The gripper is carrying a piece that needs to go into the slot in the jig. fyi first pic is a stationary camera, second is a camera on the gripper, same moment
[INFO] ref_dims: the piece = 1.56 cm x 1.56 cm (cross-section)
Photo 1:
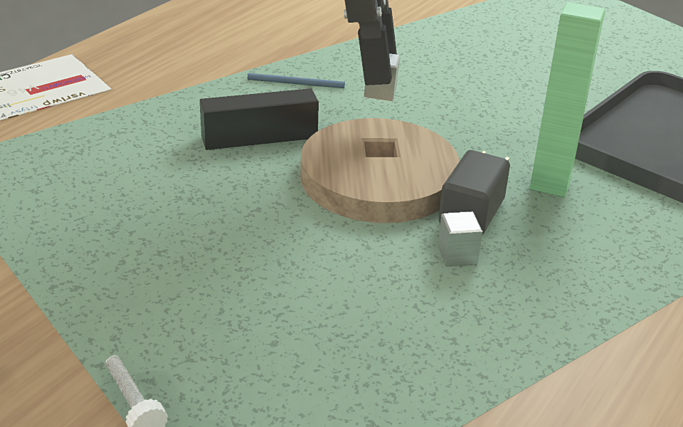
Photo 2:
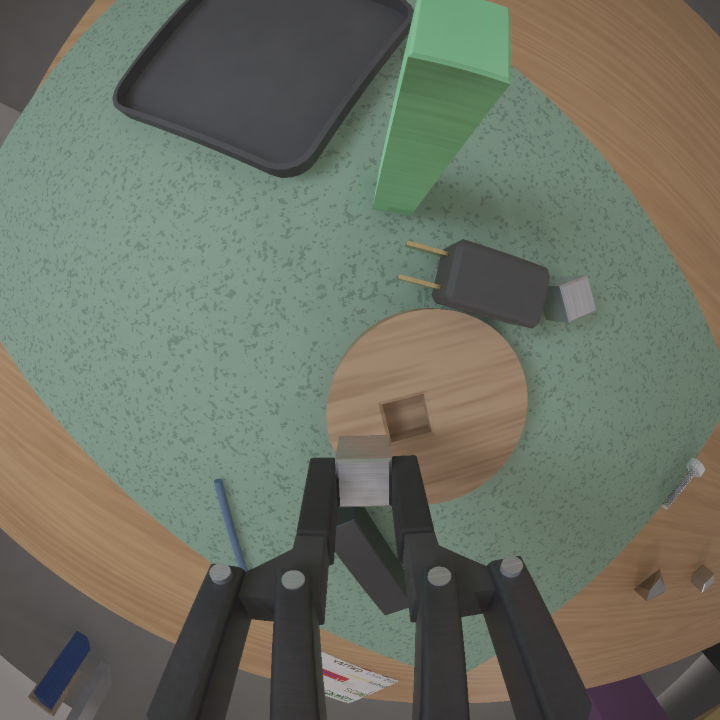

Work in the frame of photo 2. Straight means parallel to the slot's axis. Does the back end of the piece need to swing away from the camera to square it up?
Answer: Yes
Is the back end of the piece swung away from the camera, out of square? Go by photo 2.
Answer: No
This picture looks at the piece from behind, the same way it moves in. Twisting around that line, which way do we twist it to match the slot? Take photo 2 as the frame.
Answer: Counterclockwise.
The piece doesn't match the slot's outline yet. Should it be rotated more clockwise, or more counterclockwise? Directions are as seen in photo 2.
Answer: It should be rotated more counterclockwise.
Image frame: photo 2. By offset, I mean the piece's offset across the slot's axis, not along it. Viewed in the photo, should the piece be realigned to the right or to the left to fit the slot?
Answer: Right
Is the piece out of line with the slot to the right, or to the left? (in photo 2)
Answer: left
